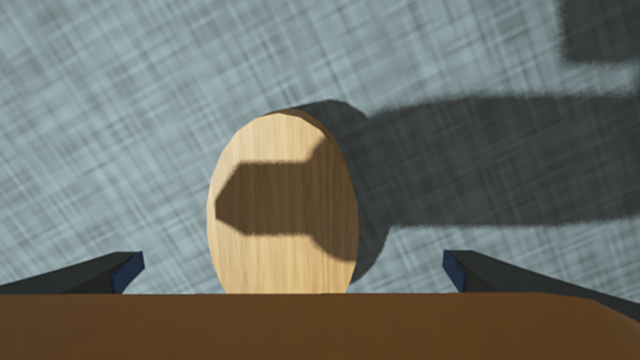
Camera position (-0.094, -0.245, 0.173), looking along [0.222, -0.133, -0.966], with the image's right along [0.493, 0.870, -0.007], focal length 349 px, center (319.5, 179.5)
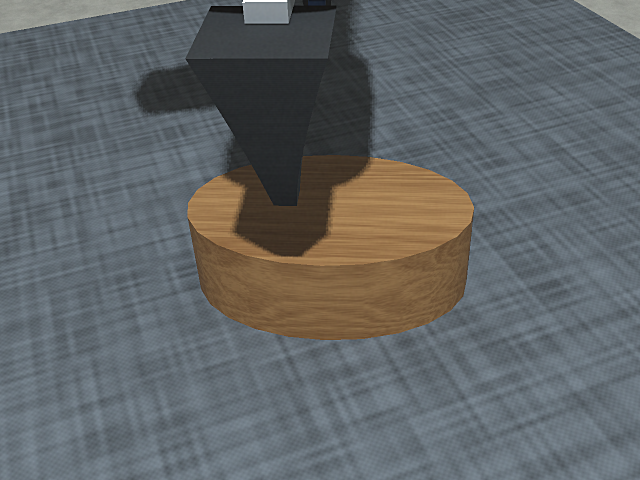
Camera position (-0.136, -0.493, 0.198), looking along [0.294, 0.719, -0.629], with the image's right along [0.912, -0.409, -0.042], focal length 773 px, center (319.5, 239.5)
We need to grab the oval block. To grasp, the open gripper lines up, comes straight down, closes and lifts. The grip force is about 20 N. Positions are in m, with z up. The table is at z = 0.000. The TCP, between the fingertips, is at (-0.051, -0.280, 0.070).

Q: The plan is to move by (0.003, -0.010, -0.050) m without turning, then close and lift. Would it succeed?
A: Yes.
